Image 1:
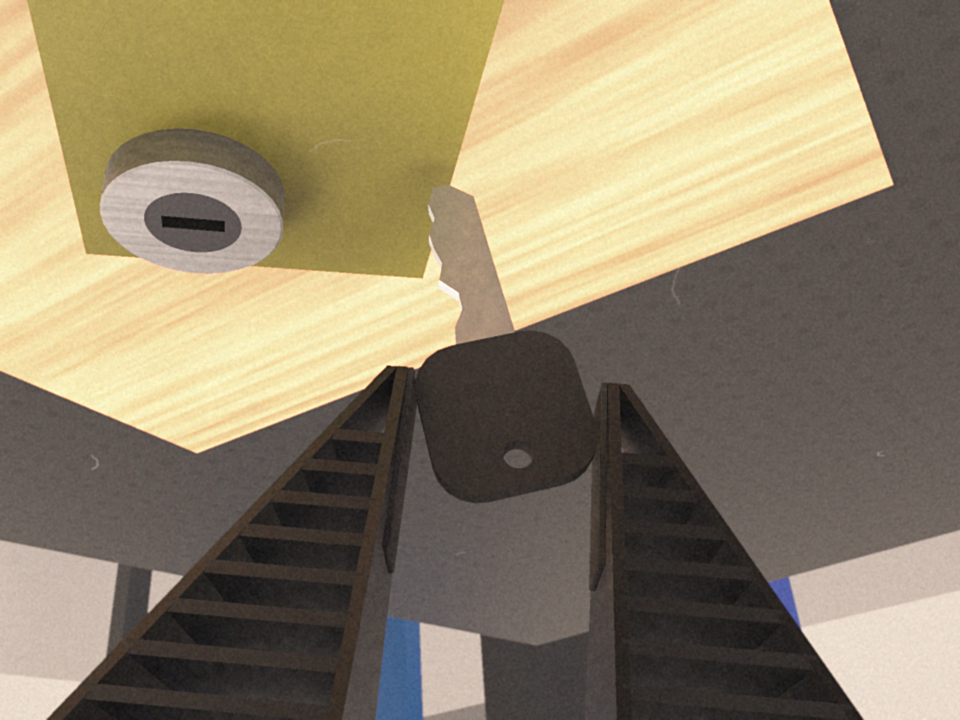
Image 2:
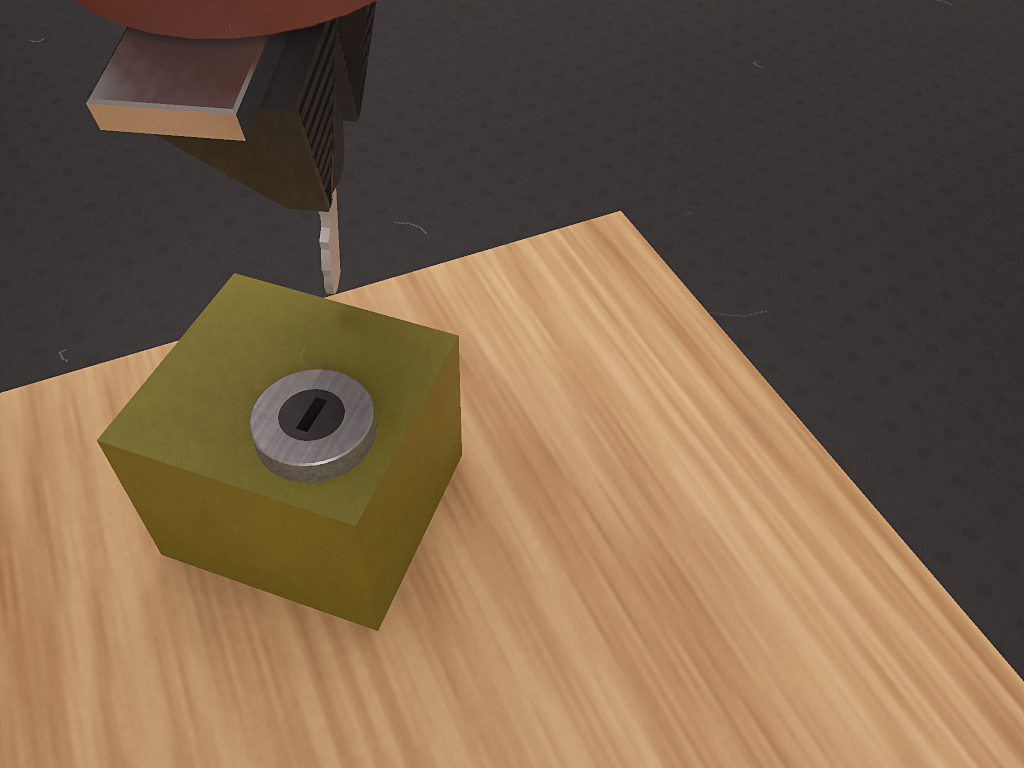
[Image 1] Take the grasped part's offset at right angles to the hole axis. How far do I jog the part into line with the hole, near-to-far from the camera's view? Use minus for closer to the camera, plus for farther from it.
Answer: +11.7 mm
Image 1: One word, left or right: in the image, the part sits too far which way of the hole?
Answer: right
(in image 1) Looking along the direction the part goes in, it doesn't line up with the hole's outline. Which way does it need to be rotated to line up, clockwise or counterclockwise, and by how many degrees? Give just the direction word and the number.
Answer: clockwise 12
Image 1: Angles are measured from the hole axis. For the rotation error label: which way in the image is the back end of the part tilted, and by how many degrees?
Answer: Right, 10°
